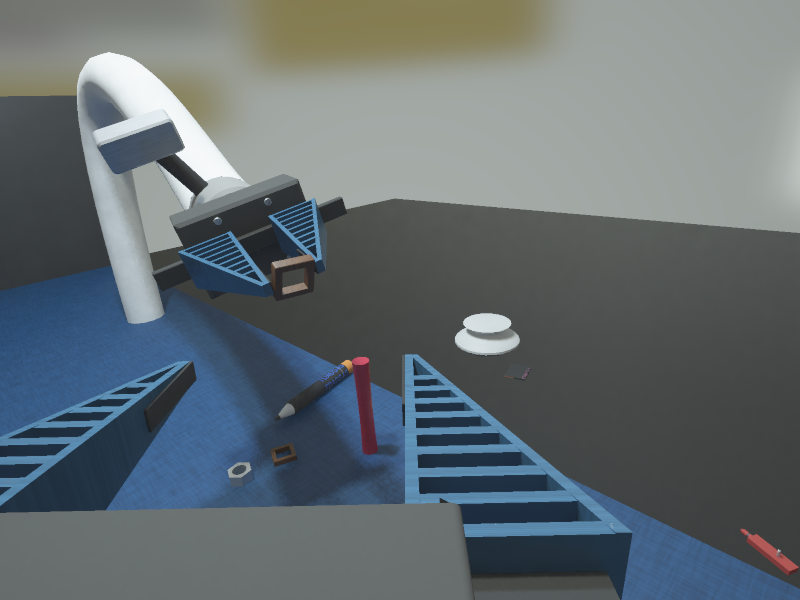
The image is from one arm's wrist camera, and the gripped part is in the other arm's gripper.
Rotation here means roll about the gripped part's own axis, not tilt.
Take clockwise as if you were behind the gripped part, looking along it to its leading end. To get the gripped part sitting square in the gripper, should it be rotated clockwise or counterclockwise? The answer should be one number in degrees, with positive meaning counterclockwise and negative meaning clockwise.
-14
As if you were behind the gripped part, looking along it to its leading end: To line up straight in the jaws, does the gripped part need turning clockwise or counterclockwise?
clockwise
